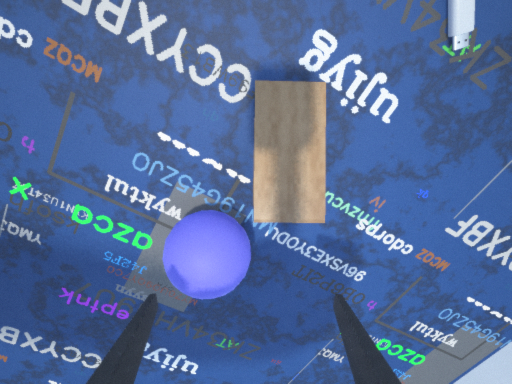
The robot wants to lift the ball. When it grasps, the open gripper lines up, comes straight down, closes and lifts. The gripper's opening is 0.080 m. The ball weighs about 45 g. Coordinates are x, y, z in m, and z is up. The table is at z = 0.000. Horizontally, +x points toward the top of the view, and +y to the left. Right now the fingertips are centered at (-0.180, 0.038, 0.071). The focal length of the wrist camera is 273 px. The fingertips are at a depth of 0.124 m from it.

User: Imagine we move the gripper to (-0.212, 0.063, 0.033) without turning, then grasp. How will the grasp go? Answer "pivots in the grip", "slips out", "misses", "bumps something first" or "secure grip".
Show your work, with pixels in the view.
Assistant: Open fingertips: (141, 292) and (270, 292)
Their height above the table: 0.033 m
Way in: clear.
The fingers overlap it by 0.010 m from their tips.
They meet a corner or a slope.
That's too steep for friction to hold.
Answer: slips out
